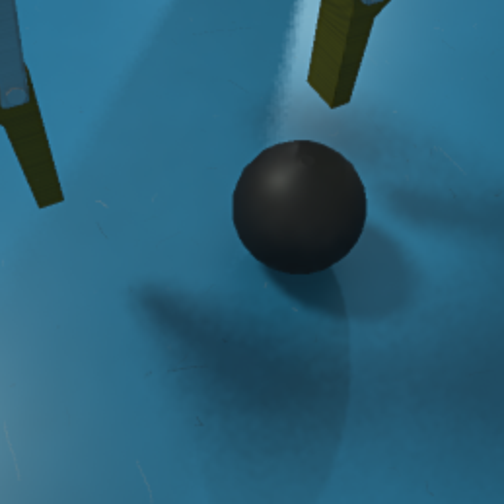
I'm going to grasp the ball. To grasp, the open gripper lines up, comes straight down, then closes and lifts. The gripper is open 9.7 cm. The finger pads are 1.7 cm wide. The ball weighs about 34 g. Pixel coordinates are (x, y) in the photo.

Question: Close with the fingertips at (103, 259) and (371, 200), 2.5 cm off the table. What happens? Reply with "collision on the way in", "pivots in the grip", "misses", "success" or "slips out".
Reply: success
